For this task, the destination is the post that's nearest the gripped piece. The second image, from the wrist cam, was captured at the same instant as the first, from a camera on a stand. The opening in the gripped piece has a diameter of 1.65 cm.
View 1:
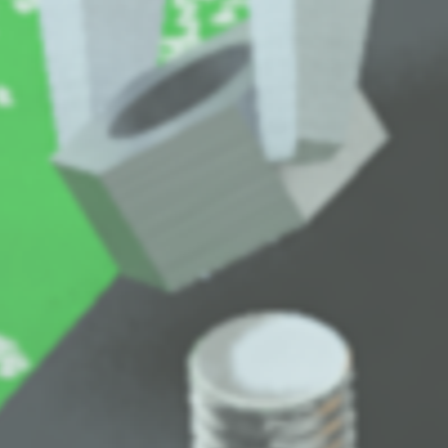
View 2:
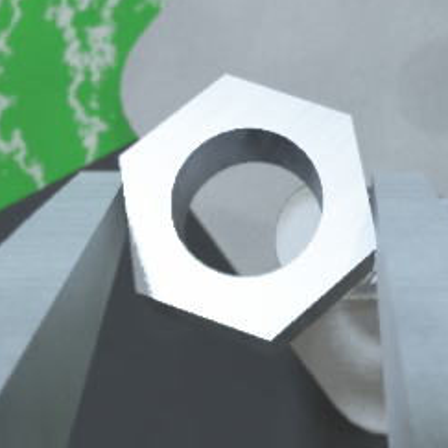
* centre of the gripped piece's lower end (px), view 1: [254, 208]
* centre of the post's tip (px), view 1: [269, 357]
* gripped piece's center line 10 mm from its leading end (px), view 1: [201, 122]
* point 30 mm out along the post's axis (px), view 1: [257, 96]
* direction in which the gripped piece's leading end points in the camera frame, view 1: [0.52, 0.83, 0.19]
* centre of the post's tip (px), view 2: [321, 237]
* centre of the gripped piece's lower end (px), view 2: [253, 229]
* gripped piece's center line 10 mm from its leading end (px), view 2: [248, 209]
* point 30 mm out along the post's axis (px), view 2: [182, 227]
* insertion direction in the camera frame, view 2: [0.51, 0.21, 0.84]
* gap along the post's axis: 1.7 cm
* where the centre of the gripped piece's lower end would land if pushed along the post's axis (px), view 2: [326, 235]
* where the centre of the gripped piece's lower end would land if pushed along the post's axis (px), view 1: [261, 355]

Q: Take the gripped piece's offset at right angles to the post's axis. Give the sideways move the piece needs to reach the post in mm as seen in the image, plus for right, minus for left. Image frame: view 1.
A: +1 mm

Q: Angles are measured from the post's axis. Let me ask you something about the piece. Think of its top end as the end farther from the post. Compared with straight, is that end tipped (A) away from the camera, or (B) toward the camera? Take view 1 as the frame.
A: A

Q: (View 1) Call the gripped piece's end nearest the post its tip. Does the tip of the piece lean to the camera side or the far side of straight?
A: It leans to the camera side, by 16.3°.

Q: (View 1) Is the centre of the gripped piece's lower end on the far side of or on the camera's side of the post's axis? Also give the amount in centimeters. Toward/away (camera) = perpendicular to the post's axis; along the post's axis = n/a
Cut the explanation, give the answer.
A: 0.0 cm

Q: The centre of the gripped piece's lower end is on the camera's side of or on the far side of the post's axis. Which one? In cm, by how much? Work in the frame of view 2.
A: camera's side, 0.1 cm

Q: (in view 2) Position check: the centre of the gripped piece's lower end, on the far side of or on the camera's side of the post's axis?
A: camera's side

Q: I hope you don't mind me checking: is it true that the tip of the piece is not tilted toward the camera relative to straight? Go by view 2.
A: Yes
